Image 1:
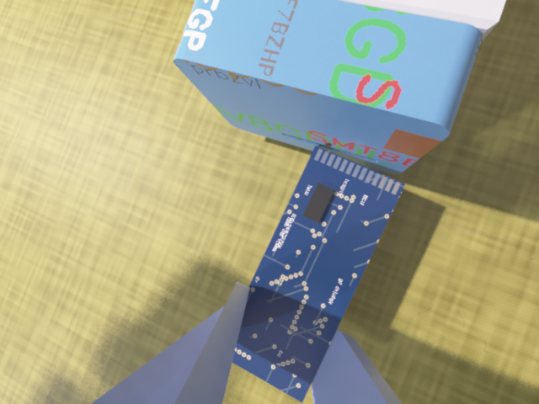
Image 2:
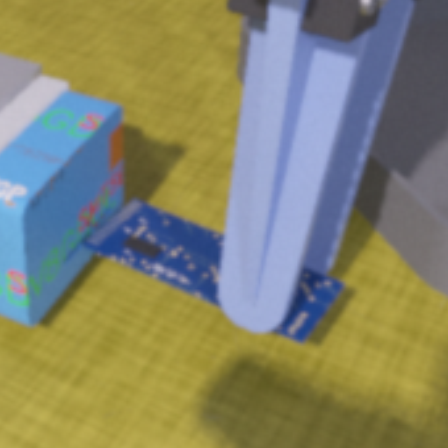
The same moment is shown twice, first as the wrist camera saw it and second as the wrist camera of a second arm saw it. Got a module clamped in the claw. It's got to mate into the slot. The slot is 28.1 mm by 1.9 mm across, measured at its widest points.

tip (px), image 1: (358, 164)
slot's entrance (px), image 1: (328, 147)
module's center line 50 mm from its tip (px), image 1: (286, 318)
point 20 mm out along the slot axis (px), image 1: (305, 211)
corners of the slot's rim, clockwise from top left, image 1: (283, 133), (376, 160), (375, 162), (284, 135)
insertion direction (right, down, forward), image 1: [0.33, -0.94, 0.02]
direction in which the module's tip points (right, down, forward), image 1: [0.43, -0.90, 0.00]
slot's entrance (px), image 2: (88, 234)
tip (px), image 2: (109, 221)
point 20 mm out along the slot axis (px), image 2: (149, 255)
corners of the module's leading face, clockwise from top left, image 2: (83, 242), (133, 198), (133, 202), (83, 246)
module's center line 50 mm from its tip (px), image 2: (260, 285)
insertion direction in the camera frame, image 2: [-0.86, -0.26, 0.45]
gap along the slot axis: 1.9 mm
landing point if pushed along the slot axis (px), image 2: (103, 219)
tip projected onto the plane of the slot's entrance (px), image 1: (361, 158)
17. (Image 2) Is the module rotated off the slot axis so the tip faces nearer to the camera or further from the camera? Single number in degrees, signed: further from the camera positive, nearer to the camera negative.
4
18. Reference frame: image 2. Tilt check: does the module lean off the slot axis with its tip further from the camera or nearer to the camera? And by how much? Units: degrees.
further, 4°
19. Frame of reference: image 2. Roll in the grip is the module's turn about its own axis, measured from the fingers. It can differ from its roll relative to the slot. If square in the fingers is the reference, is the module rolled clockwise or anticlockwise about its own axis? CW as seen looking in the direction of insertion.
anticlockwise
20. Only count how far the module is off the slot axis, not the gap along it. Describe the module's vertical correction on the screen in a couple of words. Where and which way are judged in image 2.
Move it down
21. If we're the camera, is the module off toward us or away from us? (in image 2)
away from us
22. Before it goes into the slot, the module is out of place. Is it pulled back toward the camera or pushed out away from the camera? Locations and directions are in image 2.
Pushed out
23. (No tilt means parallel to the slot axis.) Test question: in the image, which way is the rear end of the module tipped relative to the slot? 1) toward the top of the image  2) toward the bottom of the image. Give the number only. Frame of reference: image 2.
2
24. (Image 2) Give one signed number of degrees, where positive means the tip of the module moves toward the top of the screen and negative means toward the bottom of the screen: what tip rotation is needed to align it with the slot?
-4
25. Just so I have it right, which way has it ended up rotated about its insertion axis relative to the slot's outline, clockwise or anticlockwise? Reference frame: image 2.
Clockwise
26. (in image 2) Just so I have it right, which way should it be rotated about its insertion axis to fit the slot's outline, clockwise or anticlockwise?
Anticlockwise
